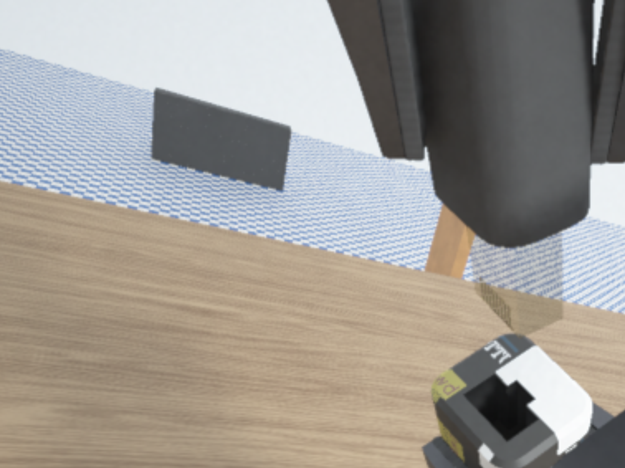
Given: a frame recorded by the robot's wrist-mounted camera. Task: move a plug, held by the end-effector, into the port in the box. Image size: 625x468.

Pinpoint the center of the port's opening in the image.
(500, 406)
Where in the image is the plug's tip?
(518, 306)
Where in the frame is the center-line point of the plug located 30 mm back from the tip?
(498, 59)
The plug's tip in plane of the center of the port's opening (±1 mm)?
no
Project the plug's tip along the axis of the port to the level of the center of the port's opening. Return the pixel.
(519, 406)
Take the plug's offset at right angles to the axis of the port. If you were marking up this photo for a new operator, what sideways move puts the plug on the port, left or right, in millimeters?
Left, 3.1 mm
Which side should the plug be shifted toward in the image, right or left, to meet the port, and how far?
Left, 3.1 mm
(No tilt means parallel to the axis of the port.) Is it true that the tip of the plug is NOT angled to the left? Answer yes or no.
yes
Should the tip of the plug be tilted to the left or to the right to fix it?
The tip should be tilted to the left.
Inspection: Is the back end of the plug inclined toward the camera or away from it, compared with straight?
The back end is inclined 10° away from the camera.
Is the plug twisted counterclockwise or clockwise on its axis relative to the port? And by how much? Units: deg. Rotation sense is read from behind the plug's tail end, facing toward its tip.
clockwise, 8 degrees
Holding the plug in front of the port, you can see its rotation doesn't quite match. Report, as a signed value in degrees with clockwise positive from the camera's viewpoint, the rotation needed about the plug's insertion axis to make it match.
-8 degrees
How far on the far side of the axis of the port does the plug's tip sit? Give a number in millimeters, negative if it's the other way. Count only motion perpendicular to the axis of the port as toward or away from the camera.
-0.1
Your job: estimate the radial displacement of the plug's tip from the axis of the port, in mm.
3.1 mm
